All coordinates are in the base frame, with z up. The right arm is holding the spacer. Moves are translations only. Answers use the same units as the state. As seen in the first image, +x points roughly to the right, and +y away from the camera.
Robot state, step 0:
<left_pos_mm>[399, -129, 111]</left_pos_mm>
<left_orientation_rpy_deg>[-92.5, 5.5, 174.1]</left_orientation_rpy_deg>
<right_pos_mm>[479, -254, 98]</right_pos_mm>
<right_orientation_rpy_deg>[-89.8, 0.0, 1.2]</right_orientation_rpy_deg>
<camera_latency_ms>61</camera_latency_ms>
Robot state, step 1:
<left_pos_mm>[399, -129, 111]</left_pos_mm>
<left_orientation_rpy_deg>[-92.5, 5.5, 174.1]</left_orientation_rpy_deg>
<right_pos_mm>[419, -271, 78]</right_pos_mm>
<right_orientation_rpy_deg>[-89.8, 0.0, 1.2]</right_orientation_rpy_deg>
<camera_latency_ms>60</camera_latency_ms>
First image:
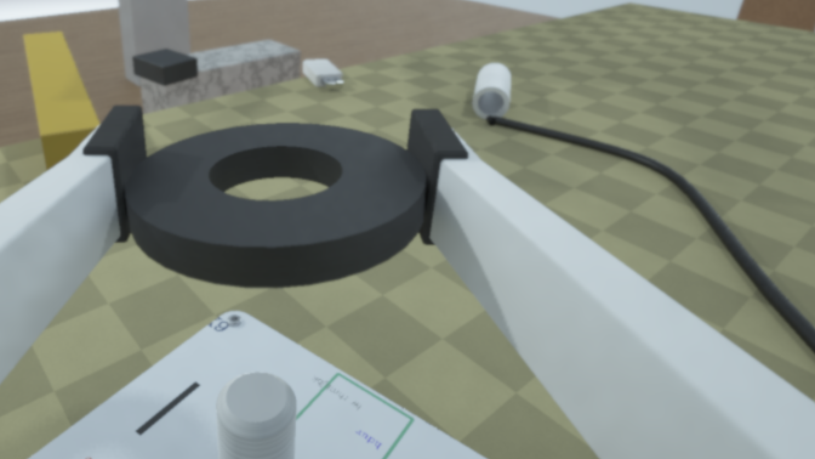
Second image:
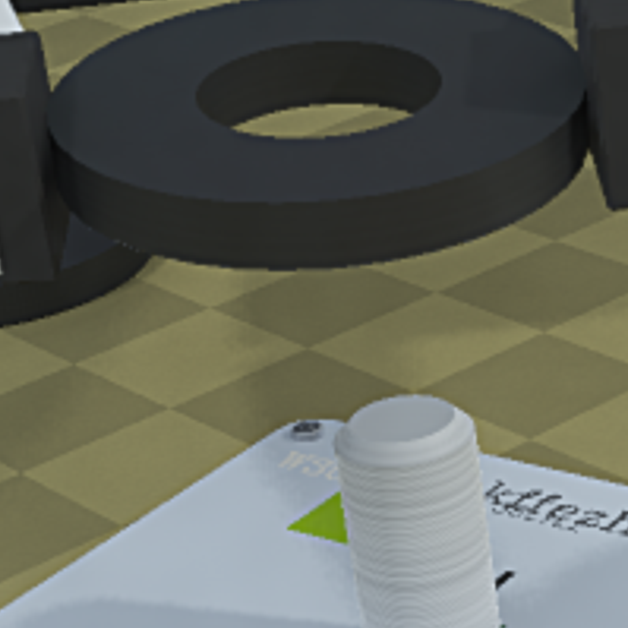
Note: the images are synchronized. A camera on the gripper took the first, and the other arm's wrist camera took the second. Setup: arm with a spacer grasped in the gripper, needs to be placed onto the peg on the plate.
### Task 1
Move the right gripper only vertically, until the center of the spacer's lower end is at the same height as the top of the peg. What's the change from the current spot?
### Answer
[0, 0, -37]
